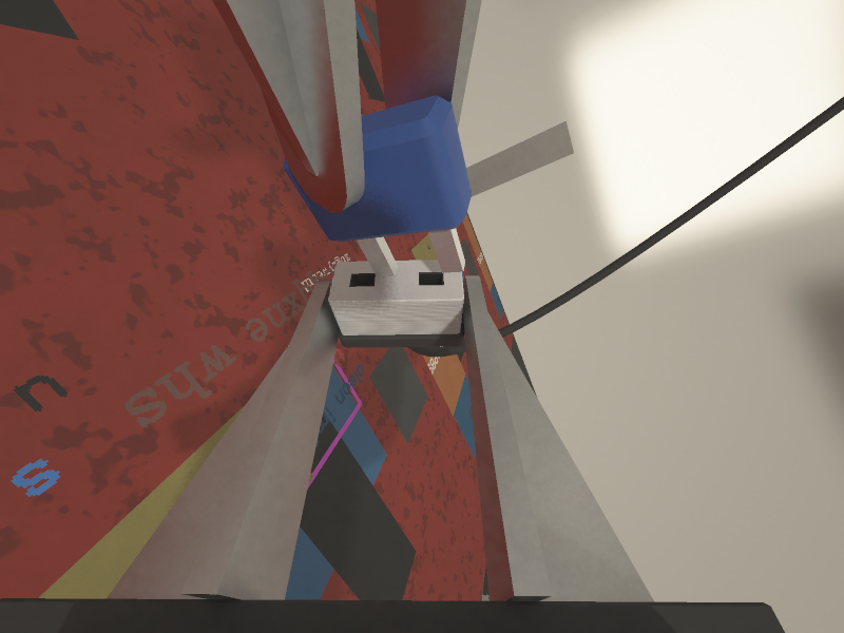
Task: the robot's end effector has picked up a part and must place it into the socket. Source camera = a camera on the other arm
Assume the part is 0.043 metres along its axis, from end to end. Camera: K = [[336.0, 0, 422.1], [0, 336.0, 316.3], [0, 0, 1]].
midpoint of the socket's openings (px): x=396, y=279
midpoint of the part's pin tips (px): x=419, y=271
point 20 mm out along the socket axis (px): x=390, y=229
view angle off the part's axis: 52°
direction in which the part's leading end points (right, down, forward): [0.30, 0.63, 0.72]
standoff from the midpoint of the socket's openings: 5 mm
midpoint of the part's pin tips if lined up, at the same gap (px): x=395, y=269
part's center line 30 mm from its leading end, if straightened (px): x=415, y=181
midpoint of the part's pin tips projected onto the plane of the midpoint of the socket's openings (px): x=420, y=281
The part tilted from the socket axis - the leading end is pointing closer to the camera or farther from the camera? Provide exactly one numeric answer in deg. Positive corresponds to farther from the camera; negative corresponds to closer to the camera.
-7
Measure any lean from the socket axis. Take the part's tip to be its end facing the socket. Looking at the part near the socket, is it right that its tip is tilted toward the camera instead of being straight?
Yes
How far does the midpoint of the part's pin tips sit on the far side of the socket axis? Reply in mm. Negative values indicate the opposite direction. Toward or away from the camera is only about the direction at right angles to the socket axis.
-2
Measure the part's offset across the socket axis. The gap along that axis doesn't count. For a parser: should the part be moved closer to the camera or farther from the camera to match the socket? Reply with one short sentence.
It should be moved farther from the camera.
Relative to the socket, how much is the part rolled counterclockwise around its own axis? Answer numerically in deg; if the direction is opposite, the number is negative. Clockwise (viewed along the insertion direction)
-13
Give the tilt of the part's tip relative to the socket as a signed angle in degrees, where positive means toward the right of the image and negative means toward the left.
+15°
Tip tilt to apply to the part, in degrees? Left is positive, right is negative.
+15°
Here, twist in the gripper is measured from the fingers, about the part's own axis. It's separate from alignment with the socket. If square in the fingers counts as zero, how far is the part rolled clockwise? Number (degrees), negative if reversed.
-25
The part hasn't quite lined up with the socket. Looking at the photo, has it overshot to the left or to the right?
It has overshot to the right.
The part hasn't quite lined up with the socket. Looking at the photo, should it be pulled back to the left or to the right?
It should be pulled back to the left.
